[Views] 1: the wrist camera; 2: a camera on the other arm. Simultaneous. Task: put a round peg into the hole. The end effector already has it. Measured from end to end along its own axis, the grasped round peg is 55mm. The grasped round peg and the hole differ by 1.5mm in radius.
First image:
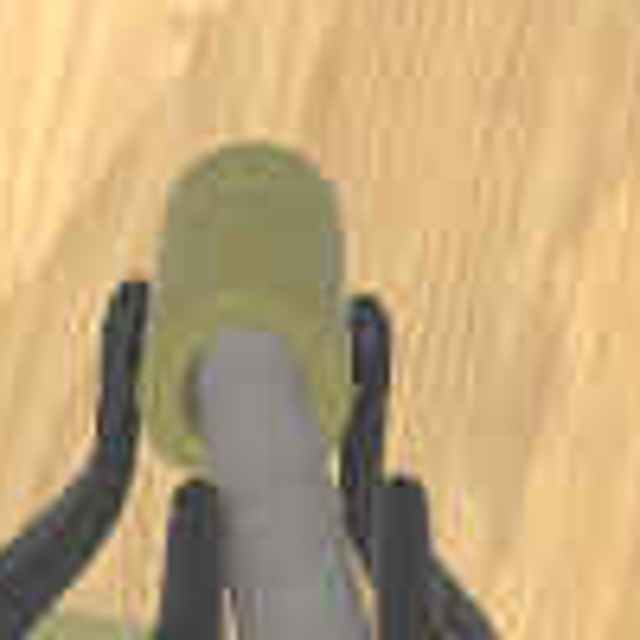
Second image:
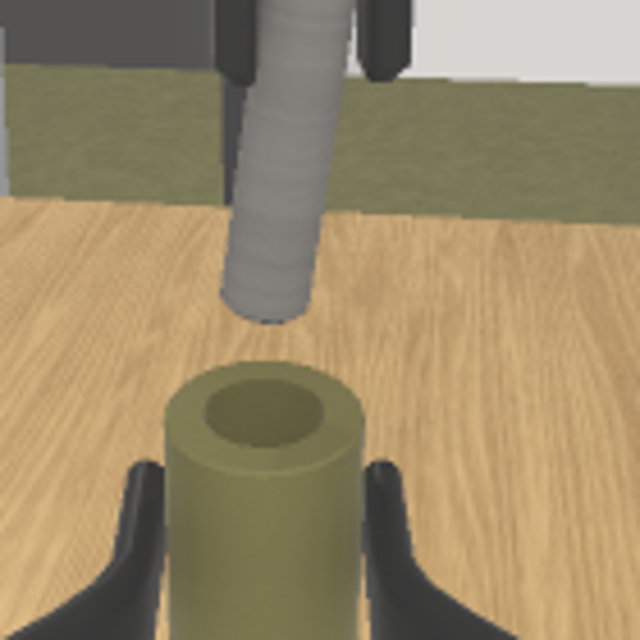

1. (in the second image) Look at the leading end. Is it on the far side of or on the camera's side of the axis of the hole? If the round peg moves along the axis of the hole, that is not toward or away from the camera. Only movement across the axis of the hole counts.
far side

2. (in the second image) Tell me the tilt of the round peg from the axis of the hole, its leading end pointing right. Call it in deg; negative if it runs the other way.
-7

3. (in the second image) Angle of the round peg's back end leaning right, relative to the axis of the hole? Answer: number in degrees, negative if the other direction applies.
7
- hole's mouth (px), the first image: (245, 396)
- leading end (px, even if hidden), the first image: (247, 369)
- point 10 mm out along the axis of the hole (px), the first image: (243, 451)
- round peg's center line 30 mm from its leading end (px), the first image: (288, 560)
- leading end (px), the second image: (263, 305)
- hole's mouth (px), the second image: (264, 411)
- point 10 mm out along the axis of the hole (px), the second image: (264, 328)
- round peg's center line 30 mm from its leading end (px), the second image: (301, 49)
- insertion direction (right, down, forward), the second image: [-0.01, 0.95, 0.31]
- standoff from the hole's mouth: 8.5 mm
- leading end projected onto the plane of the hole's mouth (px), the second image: (263, 372)
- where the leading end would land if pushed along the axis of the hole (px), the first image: (249, 325)
